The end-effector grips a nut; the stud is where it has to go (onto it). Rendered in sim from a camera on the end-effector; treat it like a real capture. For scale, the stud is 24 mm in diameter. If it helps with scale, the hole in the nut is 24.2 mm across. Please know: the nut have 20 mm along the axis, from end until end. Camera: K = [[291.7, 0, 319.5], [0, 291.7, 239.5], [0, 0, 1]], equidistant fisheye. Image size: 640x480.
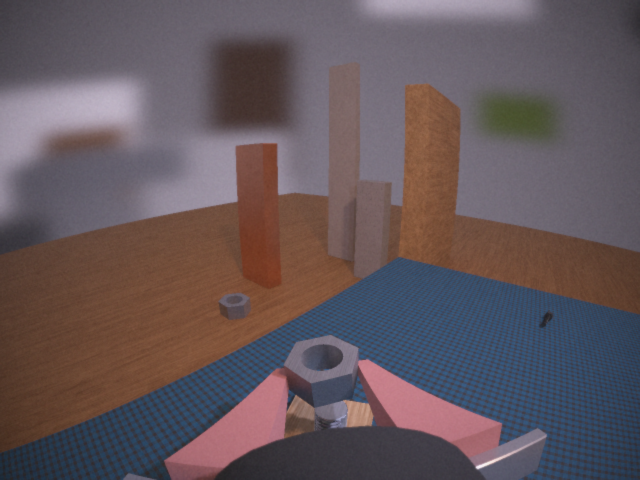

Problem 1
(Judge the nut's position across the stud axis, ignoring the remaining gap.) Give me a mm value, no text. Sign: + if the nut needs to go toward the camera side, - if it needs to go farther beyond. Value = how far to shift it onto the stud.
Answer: -8.1

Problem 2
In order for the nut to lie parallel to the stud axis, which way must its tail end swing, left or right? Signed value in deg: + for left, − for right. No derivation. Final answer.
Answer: -4

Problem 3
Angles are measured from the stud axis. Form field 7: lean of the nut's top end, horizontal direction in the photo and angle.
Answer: Left, 4°

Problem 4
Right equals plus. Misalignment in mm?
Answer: -5.0 mm

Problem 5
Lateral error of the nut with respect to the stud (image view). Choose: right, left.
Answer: Left
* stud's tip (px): (331, 408)
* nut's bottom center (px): (324, 381)
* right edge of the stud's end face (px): (346, 408)
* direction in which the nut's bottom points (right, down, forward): [0.07, 0.96, 0.29]
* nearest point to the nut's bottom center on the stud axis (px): (332, 373)
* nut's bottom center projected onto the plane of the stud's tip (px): (323, 416)
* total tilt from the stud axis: 4°
